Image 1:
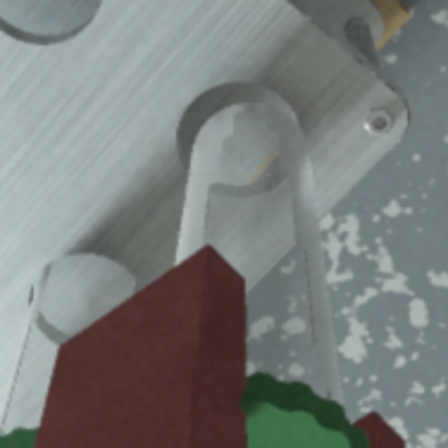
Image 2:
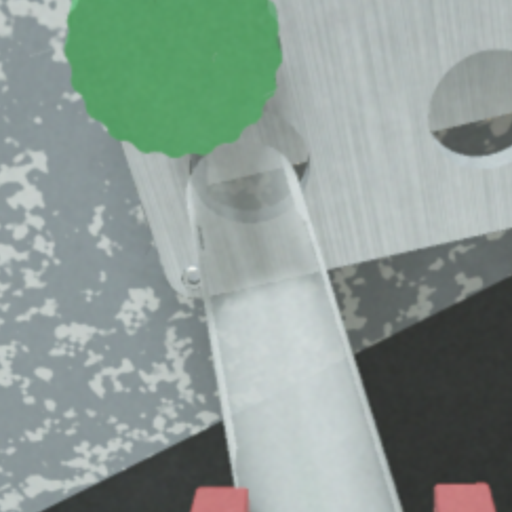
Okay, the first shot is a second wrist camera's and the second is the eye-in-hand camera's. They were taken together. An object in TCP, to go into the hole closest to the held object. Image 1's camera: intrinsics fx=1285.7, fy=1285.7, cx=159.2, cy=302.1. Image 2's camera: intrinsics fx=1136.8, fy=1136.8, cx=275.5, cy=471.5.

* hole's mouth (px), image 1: x=238, y=141
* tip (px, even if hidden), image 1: x=250, y=158
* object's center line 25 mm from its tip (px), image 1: x=250, y=207
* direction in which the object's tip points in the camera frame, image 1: [0.07, -0.39, 0.92]
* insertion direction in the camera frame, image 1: [0.06, -0.50, 0.87]
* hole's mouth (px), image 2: x=249, y=168
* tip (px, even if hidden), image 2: x=241, y=190
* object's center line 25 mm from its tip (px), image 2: x=260, y=269
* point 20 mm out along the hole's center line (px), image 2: x=253, y=221
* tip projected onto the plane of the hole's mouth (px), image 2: x=241, y=175
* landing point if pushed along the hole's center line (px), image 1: x=250, y=144

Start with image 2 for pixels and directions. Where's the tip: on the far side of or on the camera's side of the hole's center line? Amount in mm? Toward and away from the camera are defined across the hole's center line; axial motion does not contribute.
1.3 mm to the far side

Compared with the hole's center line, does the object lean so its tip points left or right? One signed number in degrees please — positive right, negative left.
-5

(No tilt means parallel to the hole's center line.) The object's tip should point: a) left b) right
b

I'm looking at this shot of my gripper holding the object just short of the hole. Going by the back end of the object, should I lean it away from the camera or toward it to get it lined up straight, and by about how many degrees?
Toward the camera, 4°

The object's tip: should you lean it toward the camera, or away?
away

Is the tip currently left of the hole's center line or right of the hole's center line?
left

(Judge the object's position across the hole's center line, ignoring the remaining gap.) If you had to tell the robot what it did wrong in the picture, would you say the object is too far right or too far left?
I'd say it's too far left.
